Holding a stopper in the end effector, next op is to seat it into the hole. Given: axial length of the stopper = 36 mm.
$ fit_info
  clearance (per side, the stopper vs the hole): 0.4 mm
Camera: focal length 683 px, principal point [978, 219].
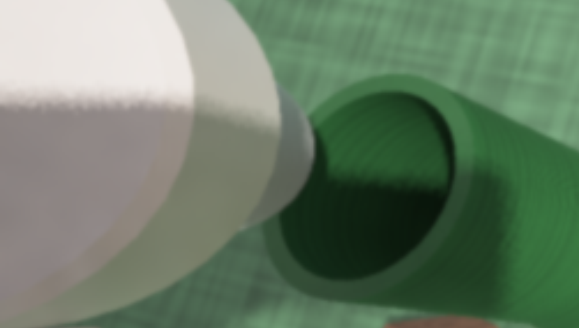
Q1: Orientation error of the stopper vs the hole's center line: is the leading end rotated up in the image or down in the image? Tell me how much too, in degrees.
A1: 4 deg up

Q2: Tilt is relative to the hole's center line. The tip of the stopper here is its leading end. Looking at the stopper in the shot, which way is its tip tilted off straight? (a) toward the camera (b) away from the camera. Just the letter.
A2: b

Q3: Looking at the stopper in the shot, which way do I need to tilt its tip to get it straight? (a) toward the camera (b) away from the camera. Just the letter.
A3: a

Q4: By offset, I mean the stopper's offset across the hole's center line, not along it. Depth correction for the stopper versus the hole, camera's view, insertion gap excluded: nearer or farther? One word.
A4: nearer

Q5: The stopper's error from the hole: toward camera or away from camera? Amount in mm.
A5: Away from camera, 5.4 mm.

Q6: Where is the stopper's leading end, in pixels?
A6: [196, 145]

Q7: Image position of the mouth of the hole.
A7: [366, 182]

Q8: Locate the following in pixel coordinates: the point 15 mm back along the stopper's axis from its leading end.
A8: [83, 127]

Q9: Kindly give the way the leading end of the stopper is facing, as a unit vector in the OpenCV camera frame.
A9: [-0.37, 0.01, 0.93]

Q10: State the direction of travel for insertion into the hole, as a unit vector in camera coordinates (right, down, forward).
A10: [0.14, 0.24, 0.96]

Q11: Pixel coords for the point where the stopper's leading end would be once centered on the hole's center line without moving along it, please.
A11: [237, 145]

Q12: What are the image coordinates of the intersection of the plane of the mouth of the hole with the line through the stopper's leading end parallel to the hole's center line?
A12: [330, 182]
